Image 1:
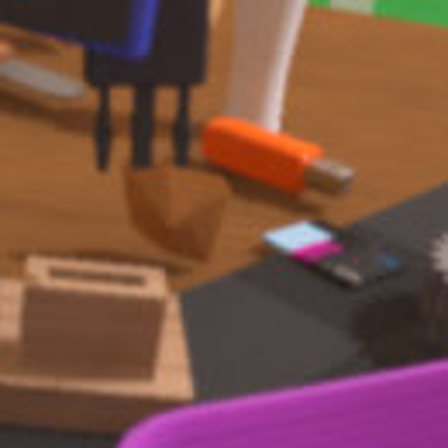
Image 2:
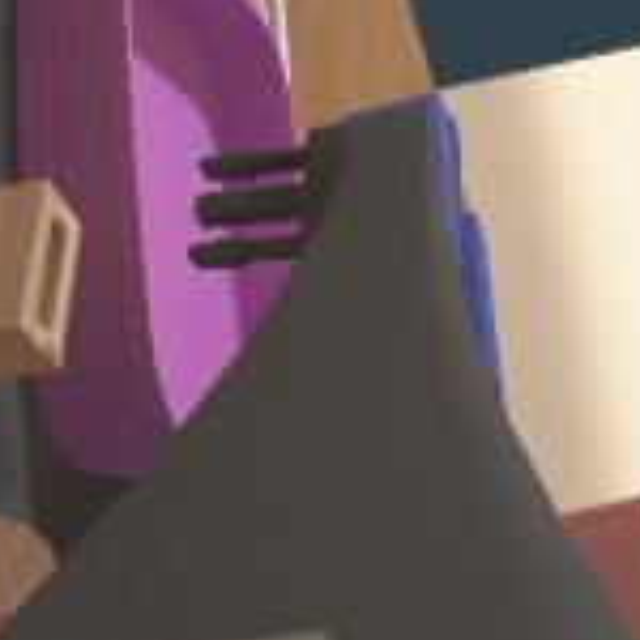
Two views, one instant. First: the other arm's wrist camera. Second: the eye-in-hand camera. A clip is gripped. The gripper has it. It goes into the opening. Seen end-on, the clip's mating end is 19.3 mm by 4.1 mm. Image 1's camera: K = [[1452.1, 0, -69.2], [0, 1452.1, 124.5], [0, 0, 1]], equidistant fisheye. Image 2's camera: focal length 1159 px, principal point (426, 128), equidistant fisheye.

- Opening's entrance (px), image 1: (96, 277)
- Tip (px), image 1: (141, 166)
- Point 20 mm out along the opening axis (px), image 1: (108, 185)
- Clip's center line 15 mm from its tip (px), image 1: (144, 94)
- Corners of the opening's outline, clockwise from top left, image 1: (46, 267), (145, 276), (146, 287), (46, 278)
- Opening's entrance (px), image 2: (52, 272)
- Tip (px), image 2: (198, 212)
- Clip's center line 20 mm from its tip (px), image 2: (325, 198)
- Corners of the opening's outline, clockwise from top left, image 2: (53, 212), (67, 230), (51, 335), (36, 317)
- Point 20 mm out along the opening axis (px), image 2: (169, 250)
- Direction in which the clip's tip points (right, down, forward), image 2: [-0.98, 0.12, 0.17]
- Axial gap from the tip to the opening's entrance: 24.6 mm
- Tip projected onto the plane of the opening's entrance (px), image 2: (55, 240)
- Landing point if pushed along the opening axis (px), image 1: (125, 278)

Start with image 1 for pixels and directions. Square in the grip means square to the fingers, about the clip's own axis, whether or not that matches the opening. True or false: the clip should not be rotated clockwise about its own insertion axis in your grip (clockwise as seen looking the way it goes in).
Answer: False

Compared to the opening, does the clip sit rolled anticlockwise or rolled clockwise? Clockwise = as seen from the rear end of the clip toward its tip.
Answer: Anticlockwise

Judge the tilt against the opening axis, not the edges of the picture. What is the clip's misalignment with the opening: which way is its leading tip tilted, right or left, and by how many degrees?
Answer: Right, 5 degrees

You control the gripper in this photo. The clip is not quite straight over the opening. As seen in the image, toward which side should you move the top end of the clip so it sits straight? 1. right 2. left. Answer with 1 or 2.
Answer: 1

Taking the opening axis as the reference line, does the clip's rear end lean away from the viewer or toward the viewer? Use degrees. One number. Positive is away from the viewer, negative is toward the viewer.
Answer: -2

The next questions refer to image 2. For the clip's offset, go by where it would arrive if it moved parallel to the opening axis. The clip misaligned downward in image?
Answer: No

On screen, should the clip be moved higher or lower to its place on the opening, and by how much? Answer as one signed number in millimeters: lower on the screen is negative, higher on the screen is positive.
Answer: -4.7 mm
